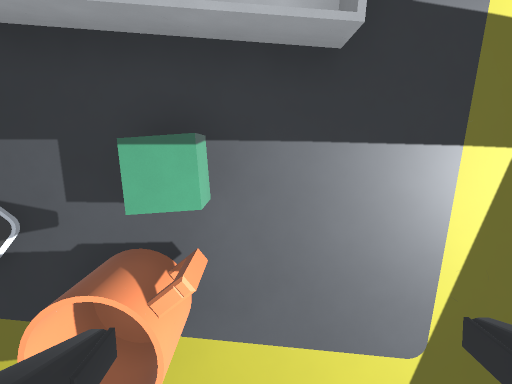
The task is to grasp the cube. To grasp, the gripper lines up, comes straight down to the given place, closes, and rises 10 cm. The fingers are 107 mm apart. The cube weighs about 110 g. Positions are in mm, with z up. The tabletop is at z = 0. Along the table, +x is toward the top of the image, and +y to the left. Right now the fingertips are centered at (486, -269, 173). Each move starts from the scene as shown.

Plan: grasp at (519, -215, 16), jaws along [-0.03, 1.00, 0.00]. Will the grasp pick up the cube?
Yes

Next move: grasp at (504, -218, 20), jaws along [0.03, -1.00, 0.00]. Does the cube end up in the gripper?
No.

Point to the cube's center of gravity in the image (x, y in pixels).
(168, 171)

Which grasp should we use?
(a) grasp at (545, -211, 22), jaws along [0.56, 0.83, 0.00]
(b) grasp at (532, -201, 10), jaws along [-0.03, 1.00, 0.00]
(b)
